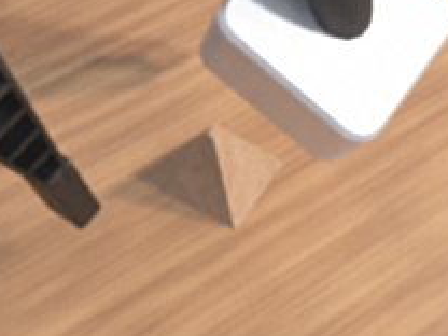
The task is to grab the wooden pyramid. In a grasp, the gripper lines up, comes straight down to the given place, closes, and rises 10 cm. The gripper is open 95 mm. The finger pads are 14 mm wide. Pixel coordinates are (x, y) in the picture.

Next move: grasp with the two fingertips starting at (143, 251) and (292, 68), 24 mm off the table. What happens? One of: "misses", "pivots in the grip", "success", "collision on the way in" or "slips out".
success
